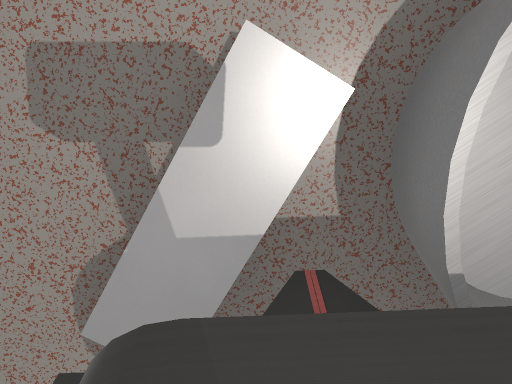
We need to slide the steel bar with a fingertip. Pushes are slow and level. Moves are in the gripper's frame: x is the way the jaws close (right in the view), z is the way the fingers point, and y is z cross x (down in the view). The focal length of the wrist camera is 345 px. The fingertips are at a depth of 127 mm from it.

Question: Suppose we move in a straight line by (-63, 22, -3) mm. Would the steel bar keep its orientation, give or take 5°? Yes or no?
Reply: No

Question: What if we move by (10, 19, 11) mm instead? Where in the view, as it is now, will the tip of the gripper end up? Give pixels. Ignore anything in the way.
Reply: (328, 297)

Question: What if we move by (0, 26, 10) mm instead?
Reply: (304, 313)
